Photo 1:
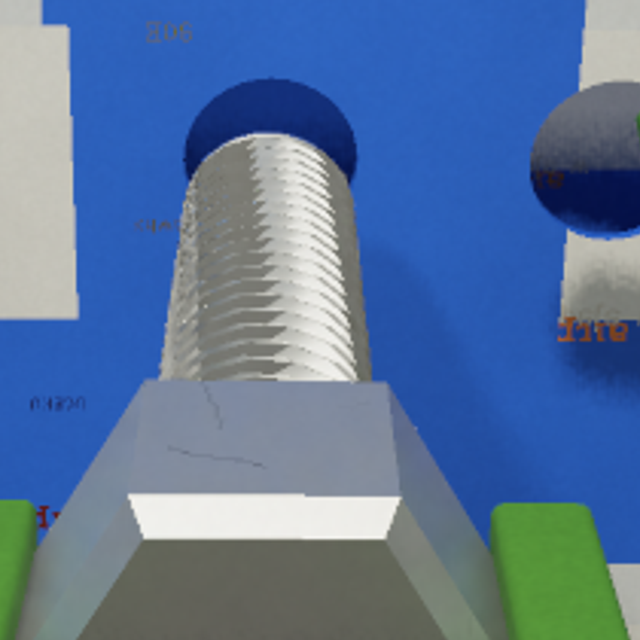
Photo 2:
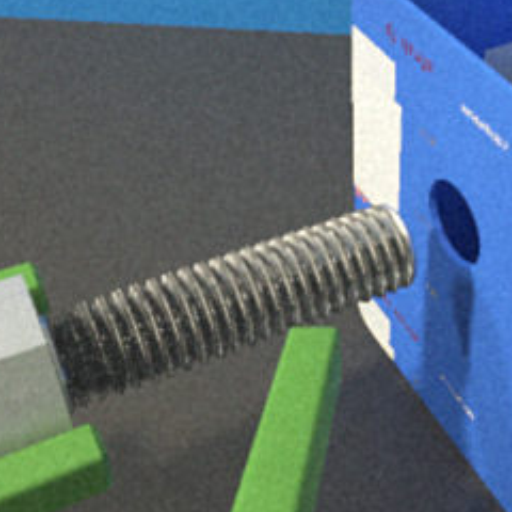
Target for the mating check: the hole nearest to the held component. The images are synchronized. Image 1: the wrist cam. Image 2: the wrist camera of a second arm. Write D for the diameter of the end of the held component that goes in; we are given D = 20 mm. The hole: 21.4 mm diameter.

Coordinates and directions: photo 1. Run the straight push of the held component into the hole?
No. Move the held component 1 mm to the right. Then guide it straight in.
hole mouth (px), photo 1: (270, 160)
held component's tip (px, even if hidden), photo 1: (268, 209)
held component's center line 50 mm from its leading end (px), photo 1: (265, 423)
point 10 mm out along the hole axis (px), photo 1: (272, 192)
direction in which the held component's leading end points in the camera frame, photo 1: [-0.02, -0.36, 0.93]
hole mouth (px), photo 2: (453, 223)
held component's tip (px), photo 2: (396, 244)
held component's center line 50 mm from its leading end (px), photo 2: (169, 325)
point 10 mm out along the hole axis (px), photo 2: (416, 238)
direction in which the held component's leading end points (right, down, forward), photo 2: [0.83, -0.27, 0.48]
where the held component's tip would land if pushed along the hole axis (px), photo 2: (452, 221)
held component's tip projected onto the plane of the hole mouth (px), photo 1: (266, 159)
